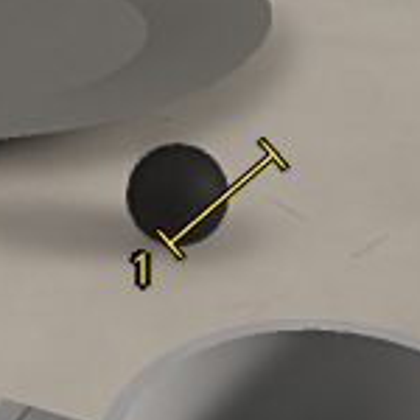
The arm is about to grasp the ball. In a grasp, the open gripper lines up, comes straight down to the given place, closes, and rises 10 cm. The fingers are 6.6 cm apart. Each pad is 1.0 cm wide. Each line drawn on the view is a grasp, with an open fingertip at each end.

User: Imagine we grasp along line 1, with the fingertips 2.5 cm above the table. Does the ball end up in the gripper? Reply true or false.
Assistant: false
